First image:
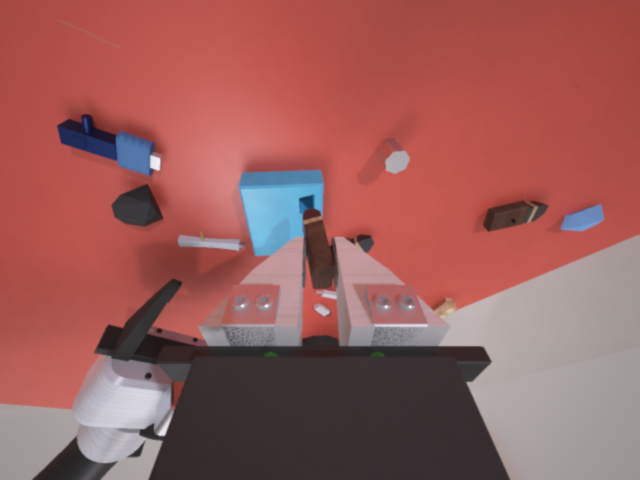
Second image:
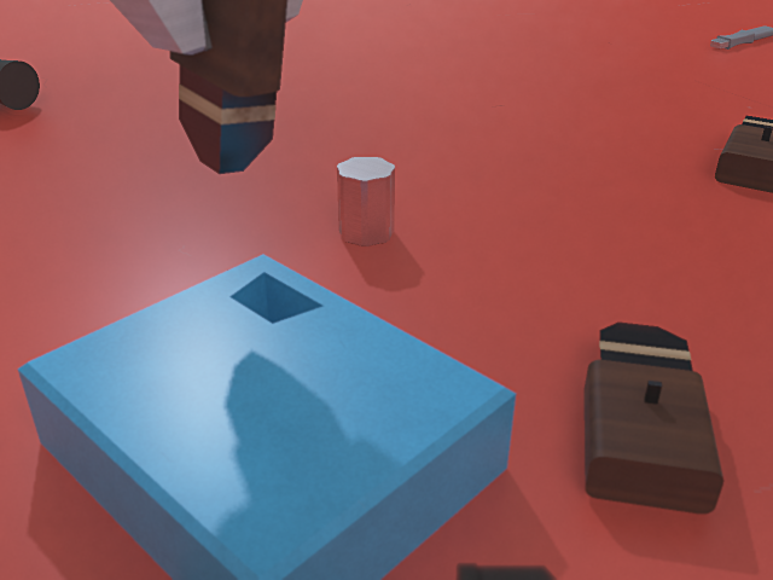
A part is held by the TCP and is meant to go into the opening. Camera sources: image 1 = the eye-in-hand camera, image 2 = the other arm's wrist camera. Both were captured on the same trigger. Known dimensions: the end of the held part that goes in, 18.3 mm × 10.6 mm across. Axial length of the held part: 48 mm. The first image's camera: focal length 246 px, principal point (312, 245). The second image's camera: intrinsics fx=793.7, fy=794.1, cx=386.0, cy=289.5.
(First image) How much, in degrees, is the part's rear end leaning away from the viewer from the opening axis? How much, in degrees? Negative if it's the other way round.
7
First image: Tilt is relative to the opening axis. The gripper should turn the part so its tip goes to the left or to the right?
So the tip goes to the right.
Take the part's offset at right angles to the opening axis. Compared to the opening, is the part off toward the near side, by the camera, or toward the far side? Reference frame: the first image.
Toward the near side, 13.3 mm.
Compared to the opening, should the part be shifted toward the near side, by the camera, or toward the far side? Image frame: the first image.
Toward the far side, 13.3 mm.
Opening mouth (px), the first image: (306, 205)
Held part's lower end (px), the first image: (308, 213)
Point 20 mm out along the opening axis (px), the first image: (308, 223)
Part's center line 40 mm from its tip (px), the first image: (320, 265)
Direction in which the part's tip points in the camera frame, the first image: [-0.16, -0.78, 0.60]
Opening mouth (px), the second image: (272, 298)
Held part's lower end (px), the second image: (220, 165)
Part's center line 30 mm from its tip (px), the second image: (226, 13)
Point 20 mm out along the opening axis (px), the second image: (264, 213)
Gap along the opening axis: 26.0 mm
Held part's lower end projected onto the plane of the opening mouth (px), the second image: (232, 275)
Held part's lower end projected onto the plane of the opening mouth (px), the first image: (306, 190)
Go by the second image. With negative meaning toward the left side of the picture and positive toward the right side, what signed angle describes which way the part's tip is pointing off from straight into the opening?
-8°
